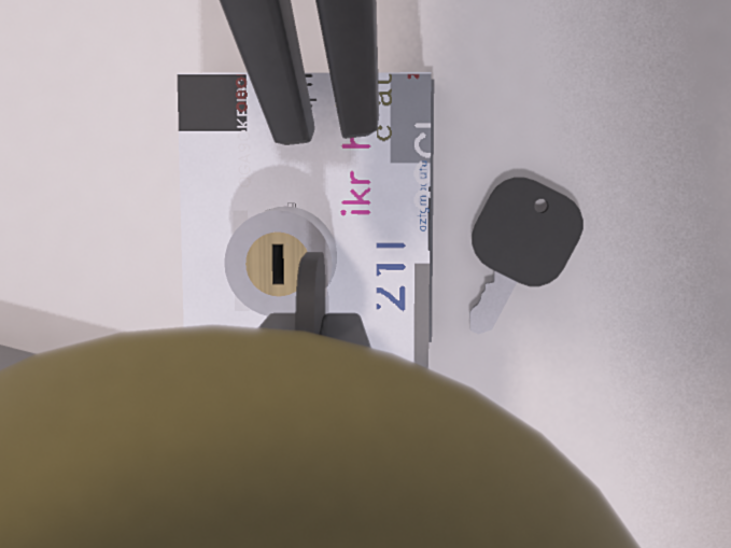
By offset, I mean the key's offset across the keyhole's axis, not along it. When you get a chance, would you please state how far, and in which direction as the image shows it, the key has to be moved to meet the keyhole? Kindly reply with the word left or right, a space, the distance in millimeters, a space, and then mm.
left 10 mm

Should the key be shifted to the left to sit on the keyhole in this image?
Yes

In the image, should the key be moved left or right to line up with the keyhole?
Left

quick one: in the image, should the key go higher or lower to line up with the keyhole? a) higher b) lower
a

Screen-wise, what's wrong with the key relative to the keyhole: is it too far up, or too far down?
It's too far down on the screen.

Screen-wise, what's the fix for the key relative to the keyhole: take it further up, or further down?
Take it further up on the screen.

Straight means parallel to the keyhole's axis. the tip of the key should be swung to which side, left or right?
right

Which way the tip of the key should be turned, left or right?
It should be turned to the right.

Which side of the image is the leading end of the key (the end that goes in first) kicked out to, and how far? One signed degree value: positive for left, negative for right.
3°

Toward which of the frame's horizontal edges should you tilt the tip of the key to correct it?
Toward the top edge
